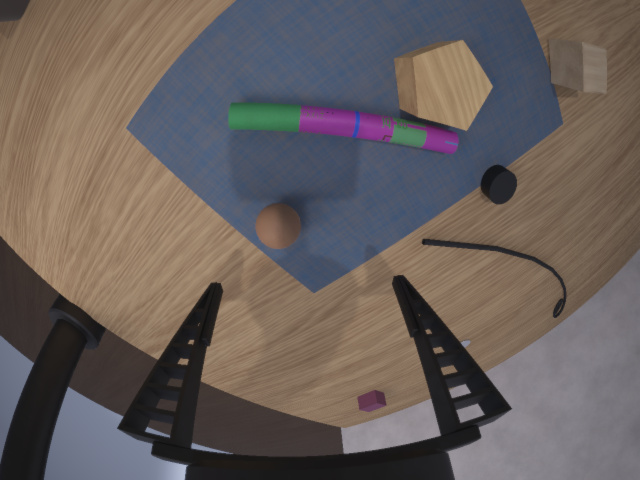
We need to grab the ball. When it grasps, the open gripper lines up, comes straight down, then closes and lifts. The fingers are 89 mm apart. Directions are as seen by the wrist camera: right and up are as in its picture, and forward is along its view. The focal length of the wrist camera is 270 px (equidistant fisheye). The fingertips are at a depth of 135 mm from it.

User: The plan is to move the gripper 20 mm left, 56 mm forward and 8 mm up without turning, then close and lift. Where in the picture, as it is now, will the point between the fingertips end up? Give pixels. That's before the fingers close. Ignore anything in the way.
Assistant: [283, 259]

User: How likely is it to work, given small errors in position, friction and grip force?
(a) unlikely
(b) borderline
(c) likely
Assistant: a

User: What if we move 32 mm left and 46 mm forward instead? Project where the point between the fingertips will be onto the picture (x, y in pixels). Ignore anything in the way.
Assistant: [264, 273]

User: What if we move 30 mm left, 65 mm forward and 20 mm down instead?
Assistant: [272, 295]
